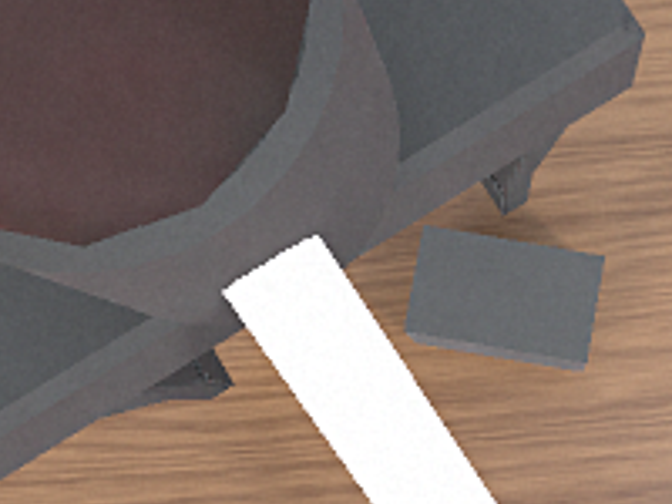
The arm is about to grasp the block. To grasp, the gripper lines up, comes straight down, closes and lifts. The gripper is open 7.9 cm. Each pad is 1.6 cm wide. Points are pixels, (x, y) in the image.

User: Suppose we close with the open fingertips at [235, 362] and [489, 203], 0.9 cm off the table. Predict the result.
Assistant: A finger catches its edge, and pushes it aside.
